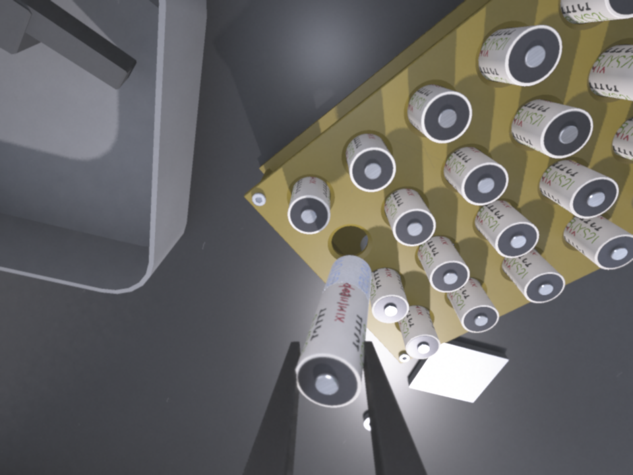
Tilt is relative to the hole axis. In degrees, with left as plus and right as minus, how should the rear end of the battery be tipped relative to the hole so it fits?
-8°

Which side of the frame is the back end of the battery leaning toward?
Left

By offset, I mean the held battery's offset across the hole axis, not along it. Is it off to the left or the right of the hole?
left

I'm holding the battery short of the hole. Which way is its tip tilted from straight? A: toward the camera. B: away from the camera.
B

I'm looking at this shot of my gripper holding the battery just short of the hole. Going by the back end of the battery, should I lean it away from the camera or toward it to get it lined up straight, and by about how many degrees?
Away from the camera, 9°

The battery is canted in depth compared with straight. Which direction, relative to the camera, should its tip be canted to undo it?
Toward the camera

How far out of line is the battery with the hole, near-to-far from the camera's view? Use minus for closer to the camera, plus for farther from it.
-1 mm
